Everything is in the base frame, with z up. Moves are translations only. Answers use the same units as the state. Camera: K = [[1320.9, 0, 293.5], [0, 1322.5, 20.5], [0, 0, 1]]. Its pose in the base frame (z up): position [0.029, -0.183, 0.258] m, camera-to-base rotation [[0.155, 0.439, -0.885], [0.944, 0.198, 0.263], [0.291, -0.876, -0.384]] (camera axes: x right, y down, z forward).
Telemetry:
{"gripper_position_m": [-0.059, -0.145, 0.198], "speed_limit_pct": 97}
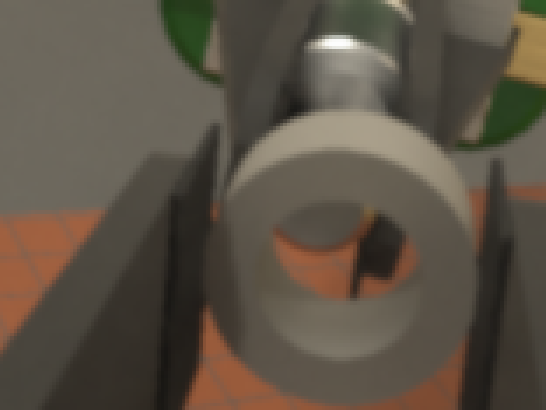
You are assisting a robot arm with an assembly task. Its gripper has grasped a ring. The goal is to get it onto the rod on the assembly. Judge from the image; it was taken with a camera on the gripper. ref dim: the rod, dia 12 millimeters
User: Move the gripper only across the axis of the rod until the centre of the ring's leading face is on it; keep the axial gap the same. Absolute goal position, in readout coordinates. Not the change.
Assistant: [-0.059, -0.148, 0.194]
